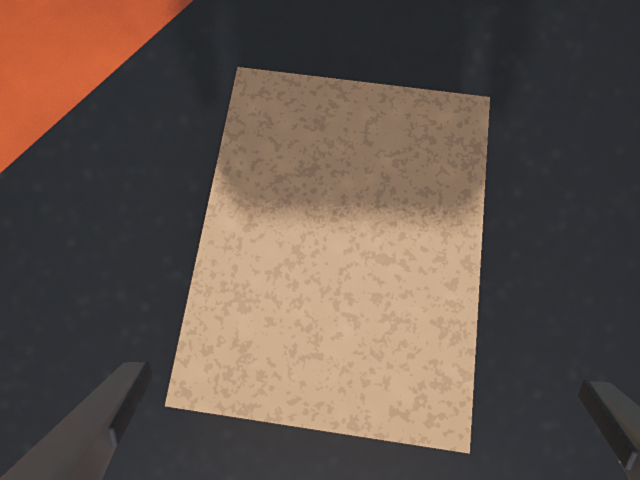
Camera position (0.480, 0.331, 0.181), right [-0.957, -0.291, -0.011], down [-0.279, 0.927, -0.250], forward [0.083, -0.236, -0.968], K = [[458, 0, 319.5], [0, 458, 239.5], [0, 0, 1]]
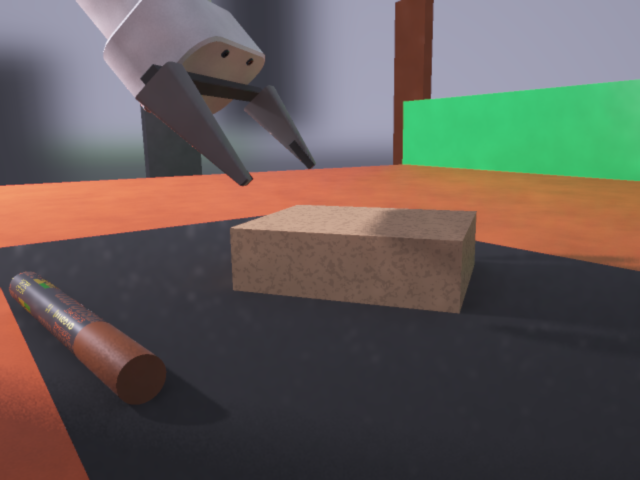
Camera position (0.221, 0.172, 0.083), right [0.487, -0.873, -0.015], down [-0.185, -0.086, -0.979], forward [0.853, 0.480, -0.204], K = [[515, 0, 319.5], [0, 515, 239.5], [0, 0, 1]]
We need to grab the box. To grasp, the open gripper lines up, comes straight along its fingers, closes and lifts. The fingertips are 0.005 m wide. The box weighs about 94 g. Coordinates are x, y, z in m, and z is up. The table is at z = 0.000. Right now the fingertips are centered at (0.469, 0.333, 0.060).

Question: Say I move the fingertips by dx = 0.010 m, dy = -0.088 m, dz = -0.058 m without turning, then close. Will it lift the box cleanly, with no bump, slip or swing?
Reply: No.

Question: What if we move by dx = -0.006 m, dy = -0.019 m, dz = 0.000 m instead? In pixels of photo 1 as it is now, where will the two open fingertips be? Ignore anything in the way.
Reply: (199, 304) and (614, 321)
